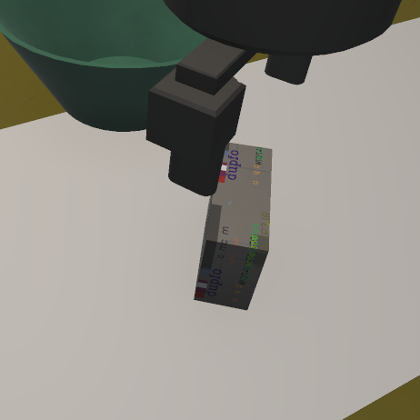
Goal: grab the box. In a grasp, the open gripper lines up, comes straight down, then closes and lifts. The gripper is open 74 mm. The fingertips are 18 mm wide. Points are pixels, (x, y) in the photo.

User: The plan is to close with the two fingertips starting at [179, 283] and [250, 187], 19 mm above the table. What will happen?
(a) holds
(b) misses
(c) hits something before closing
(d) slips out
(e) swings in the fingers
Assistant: c
